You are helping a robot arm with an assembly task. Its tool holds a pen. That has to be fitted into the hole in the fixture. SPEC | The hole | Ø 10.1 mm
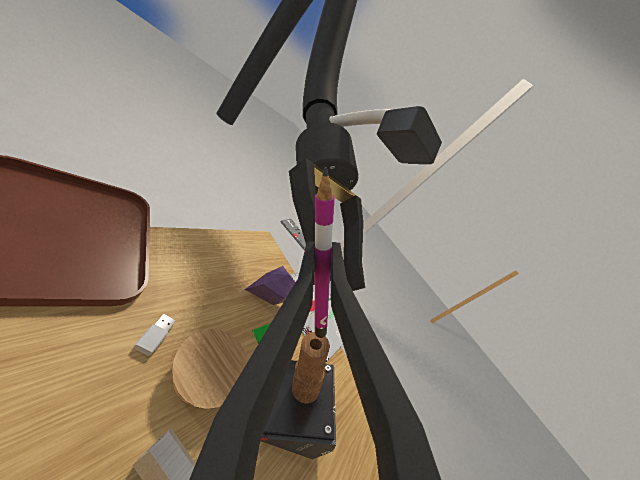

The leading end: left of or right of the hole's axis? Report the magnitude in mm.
Right, 1.9 mm

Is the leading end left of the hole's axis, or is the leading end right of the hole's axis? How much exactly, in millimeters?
Right, 1.9 mm

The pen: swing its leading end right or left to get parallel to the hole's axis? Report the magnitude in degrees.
Left, 6 degrees

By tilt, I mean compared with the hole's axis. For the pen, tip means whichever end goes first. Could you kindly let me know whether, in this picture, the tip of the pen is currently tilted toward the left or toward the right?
The tip is tilted toward the right.

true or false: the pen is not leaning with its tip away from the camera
false
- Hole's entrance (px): [315, 344]
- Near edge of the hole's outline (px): [314, 349]
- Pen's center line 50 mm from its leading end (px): [322, 290]
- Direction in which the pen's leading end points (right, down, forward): [-0.01, 0.80, 0.60]
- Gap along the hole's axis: 14.9 mm
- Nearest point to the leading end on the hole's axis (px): [318, 332]
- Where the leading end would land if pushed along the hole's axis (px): [318, 344]
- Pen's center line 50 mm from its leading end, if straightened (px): [331, 285]
